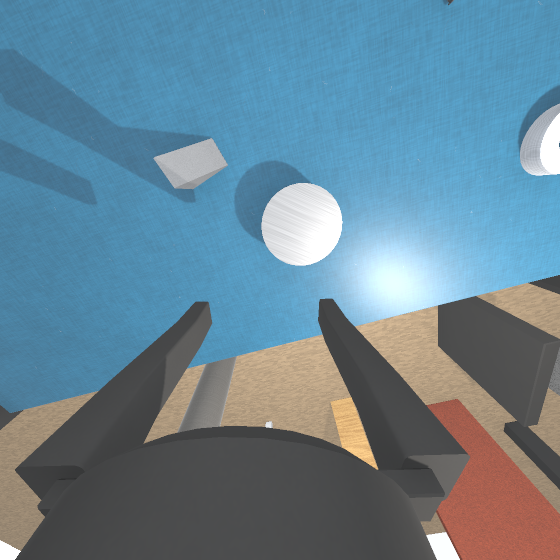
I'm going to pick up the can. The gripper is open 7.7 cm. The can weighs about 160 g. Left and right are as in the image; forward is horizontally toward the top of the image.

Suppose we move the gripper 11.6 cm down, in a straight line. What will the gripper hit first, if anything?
The can

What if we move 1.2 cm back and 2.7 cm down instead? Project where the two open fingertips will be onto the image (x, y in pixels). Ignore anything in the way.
[221, 308] and [311, 305]

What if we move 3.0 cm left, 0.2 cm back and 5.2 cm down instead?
[195, 285] and [276, 283]

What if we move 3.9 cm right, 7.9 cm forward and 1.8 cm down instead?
[263, 193] and [381, 190]

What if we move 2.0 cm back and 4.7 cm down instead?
[227, 304] and [307, 303]
